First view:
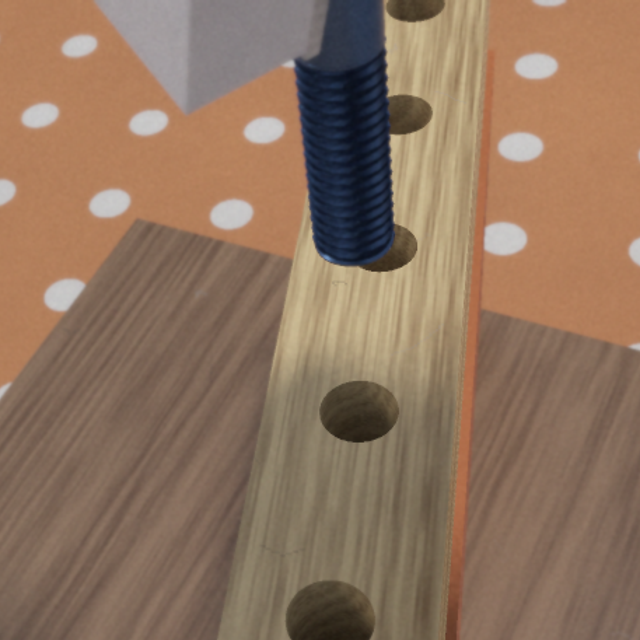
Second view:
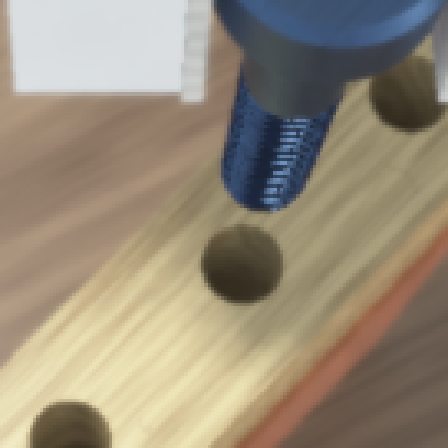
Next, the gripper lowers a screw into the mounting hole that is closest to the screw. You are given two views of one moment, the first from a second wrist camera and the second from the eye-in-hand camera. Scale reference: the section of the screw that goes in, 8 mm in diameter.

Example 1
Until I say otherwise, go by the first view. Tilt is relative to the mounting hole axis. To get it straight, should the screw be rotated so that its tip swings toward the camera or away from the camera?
Away from the camera

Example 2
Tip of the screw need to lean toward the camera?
No

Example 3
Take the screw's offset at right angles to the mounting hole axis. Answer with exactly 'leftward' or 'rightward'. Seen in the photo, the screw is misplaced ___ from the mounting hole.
rightward

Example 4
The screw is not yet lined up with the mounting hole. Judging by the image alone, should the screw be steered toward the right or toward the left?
Toward the left
